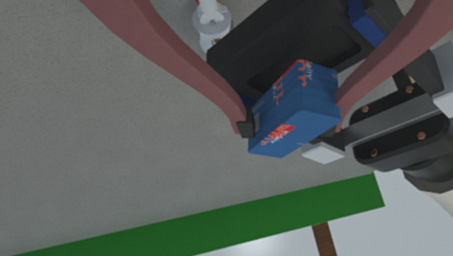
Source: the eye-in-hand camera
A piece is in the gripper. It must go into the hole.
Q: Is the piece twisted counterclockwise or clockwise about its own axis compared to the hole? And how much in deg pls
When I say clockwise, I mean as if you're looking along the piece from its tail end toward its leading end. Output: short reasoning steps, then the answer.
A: Across its leading end, its midline runs from (269, 88) to (306, 98)
Matched to the hole, that would run from (273, 85) to (301, 101)
So it's rolled about 20° counterclockwise
Final answer: 20 degrees counterclockwise
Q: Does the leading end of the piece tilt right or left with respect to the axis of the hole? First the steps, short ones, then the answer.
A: Leading end at (288, 93)
20 mm back along its center line: (289, 134)
If it were straight, that would be at (291, 133)
The difference has a component of 2.7 px left
At about 2.32 px/mm, that's 2.7 / 2.32 = 1.2 mm
Its tail end leans asin(1.2 / 20) = 3° that way, so its leading end points right
Final answer: right
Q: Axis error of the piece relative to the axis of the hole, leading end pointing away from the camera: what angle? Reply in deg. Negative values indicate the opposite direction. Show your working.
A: Leading end at (288, 93)
20 mm back along its center line: (289, 134)
If it were straight, that would be at (291, 133)
The difference has a component of 1.4 px farther from the camera
At about 1.05 px/mm, that's 1.4 / 1.05 = 1.3 mm
Its tail end leans asin(1.3 / 20) = 4° that way, so its leading end points closer to the camera
Final answer: -4
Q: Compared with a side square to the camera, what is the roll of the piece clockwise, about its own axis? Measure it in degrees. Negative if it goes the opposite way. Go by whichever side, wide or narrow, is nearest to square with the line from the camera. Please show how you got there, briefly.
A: Across its leading end, its midline runs from (269, 88) to (306, 98)
Square to the camera, that would run from (267, 94) to (309, 93)
So it's rolled about 29° clockwise
Final answer: 29
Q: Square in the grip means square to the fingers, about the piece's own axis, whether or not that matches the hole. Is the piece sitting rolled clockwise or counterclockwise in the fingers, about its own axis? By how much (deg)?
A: 29 degrees clockwise
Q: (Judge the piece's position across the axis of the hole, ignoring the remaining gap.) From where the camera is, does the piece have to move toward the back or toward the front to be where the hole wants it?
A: front
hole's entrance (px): (301, 67)
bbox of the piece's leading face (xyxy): [247, 57, 339, 119]
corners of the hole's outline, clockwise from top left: (243, 83), (335, 22), (364, 49), (275, 100)
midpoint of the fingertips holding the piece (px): (287, 129)
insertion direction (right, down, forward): [-0.08, -0.92, 0.39]
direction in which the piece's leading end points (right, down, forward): [-0.03, -0.95, 0.32]
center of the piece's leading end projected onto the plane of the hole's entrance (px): (286, 72)
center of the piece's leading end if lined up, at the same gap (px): (303, 88)
